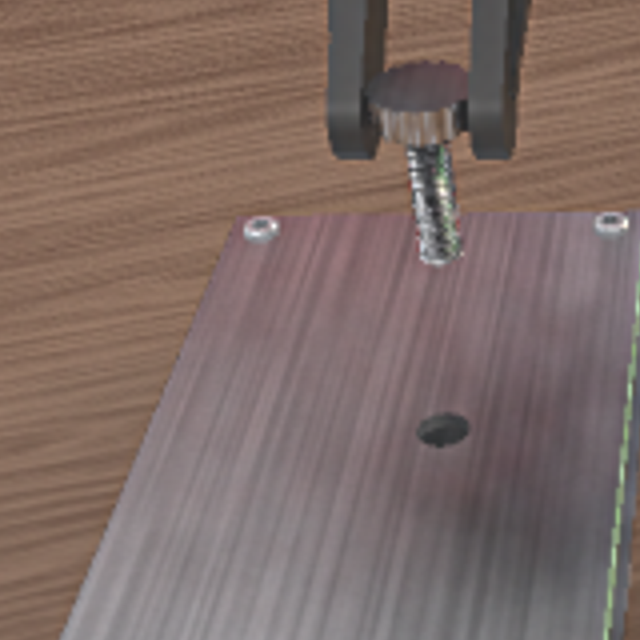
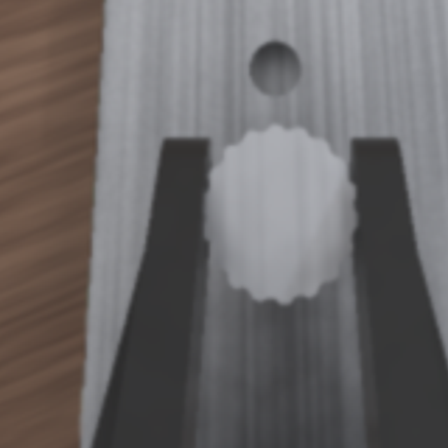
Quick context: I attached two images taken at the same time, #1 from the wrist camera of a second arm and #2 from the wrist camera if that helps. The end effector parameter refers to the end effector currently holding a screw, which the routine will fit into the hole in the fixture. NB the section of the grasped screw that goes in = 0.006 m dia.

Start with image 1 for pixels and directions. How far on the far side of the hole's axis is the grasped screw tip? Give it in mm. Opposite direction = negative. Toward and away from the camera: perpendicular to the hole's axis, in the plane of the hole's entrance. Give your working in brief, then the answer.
Tip at (441, 253), hole at (443, 429)
Gap along the axis ≈ 18.0 mm
Pushed straight in, it lands at (454, 360)
Its miss has a component of 66.9 px farther from the camera
Scale that way ≈ 4.4 px/mm
Offset = 66.9 / 4.4 = 15.2 mm
Answer: 15.2
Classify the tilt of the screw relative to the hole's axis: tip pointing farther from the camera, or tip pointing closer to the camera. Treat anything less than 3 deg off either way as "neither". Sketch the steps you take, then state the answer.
Tip at (441, 253)
20 mm back along its center line: (425, 125)
If it were straight, that would be at (425, 125)
The difference has a component of 0.0 px farther from the camera
At about 3.76 px/mm, that's 0.0 / 3.76 = 0.0 mm
Its upper end leans asin(0.0 / 20) = 0° that way
Answer: neither
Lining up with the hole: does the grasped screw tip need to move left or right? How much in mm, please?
left, 2.6 mm
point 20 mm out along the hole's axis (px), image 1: (427, 307)
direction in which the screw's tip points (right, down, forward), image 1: [0.07, 0.84, 0.53]
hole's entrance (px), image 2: (275, 68)
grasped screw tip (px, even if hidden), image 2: (281, 198)
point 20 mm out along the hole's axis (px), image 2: (273, 55)
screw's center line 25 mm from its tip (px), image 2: (280, 210)
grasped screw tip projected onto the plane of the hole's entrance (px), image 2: (282, 192)
